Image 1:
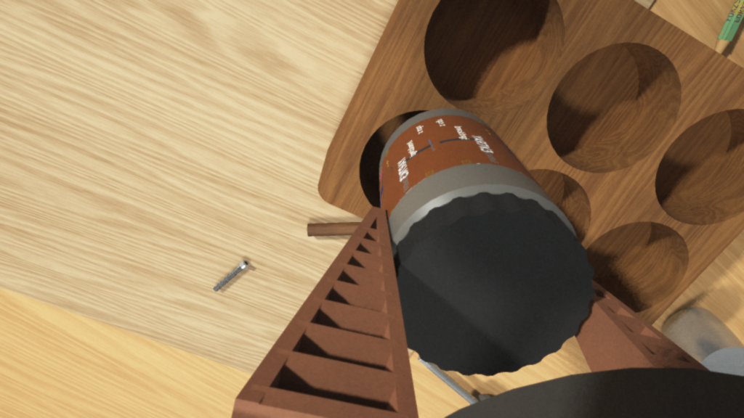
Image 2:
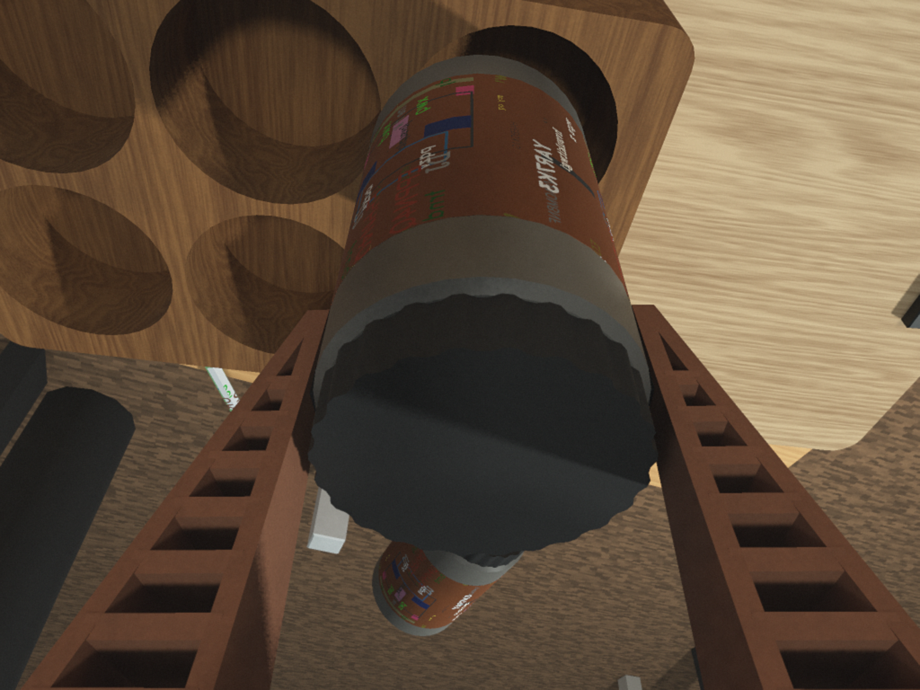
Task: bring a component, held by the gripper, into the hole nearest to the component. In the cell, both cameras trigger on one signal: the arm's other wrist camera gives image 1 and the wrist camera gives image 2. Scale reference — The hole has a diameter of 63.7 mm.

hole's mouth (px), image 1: (420, 171)
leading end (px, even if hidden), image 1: (440, 168)
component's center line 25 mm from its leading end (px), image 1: (448, 188)
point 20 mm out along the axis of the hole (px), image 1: (425, 186)
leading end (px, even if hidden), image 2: (477, 161)
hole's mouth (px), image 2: (506, 141)
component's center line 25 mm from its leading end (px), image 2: (478, 207)
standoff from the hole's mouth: 2 mm
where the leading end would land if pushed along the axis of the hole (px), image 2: (477, 157)
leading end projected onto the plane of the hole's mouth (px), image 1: (440, 167)
